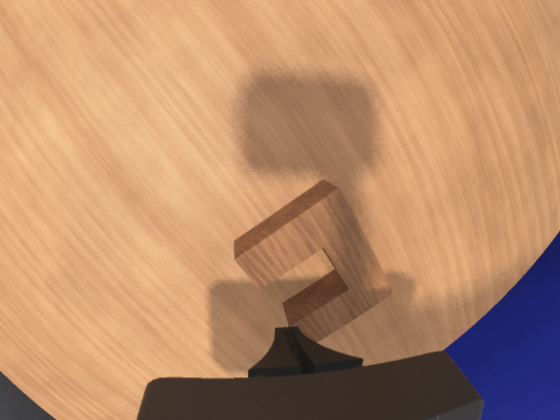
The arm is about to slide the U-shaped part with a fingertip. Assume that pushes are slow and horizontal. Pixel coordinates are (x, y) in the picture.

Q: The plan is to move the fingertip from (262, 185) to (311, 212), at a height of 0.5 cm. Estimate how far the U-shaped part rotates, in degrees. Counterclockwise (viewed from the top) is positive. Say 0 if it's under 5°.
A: -17
